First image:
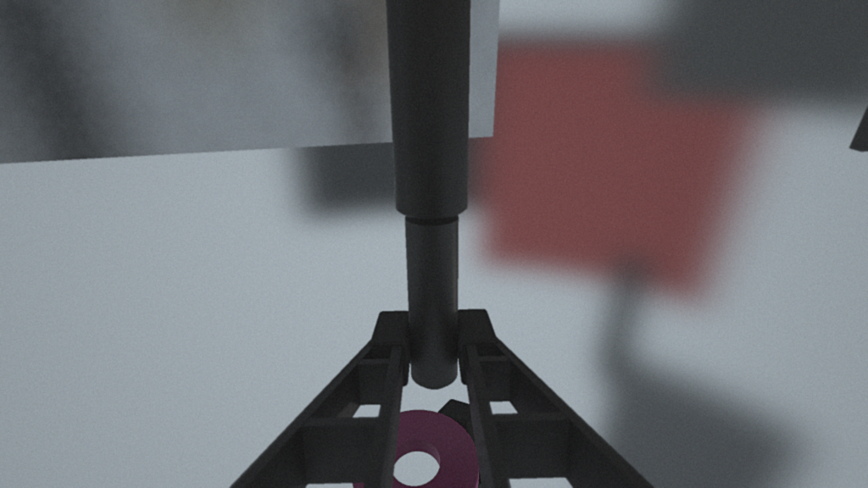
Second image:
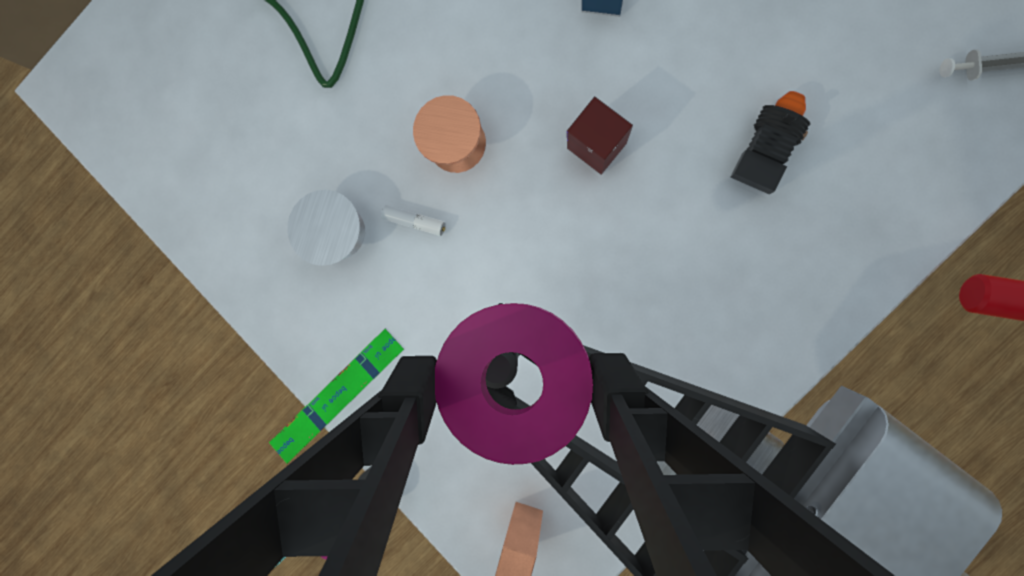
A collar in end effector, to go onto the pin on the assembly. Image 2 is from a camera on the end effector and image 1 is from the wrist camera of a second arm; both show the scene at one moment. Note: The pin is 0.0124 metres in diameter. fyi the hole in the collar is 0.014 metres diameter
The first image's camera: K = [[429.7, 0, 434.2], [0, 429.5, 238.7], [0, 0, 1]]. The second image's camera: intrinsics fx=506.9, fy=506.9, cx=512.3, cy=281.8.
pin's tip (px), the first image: [434, 379]
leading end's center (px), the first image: [415, 461]
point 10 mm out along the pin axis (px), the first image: [434, 408]
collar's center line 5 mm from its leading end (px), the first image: [416, 472]
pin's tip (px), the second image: [495, 368]
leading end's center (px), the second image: [514, 379]
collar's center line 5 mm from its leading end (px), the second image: [511, 383]
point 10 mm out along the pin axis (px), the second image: [493, 376]
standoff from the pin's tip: 25.6 mm
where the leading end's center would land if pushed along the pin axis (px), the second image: [516, 358]
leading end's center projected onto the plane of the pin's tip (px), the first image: [412, 387]
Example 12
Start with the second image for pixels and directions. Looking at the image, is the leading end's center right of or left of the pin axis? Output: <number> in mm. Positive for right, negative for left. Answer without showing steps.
5.9
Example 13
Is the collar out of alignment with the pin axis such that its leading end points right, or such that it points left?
right
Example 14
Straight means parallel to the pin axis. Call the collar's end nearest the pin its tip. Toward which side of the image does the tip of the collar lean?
Right
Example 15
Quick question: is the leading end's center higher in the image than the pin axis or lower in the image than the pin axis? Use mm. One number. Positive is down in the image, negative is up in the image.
-2.8
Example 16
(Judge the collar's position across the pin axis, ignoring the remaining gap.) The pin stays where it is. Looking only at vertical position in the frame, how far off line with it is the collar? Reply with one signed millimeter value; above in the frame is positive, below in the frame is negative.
+2.8 mm
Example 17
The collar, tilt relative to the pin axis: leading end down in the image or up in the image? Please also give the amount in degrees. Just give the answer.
down, 3.9°
